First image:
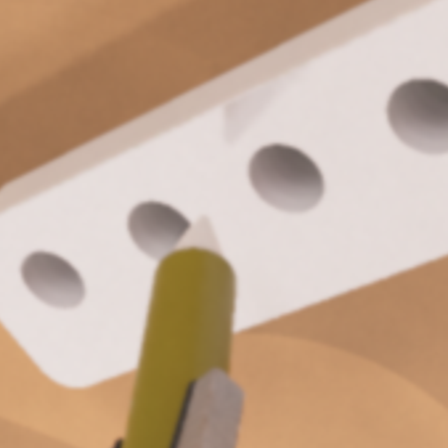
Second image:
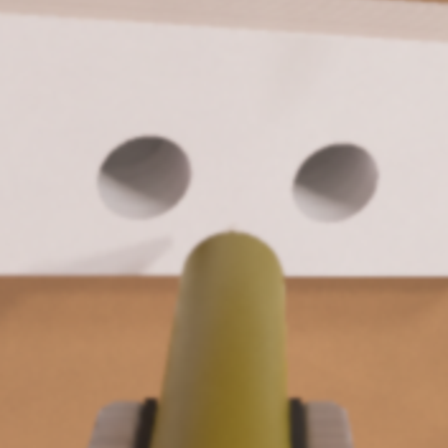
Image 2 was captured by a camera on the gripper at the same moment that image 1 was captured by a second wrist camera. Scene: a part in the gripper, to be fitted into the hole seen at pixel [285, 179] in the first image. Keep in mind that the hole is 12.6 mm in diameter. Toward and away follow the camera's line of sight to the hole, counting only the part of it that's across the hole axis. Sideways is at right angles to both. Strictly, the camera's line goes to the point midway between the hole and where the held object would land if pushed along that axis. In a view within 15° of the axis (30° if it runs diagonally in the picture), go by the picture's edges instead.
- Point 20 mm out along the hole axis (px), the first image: [236, 253]
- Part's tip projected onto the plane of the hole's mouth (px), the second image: [219, 196]
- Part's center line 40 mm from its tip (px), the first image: [180, 391]
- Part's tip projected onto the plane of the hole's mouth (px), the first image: [226, 189]
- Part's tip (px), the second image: [235, 230]
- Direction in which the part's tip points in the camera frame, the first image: [-0.04, -0.56, 0.83]

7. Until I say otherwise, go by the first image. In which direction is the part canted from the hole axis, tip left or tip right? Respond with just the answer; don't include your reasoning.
Left
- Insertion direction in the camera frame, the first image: [0.29, -0.56, 0.77]
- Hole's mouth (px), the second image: [144, 178]

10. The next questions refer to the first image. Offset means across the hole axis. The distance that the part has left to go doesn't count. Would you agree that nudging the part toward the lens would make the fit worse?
No

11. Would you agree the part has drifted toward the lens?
No
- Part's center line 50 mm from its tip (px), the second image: [222, 428]
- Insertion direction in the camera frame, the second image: [-0.27, -0.35, 0.90]
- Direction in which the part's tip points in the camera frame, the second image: [0.00, -0.16, 0.99]
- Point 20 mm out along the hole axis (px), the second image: [176, 261]
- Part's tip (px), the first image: [203, 220]

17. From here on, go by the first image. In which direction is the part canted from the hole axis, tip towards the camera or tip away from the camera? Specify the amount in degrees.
Away, 12°

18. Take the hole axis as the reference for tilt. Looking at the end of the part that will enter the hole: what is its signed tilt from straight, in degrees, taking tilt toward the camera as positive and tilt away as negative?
-12°

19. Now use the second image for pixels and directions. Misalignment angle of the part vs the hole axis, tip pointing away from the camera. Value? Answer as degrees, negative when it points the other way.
16

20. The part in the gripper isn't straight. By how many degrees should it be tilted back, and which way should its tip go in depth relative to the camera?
16°, tip toward the camera
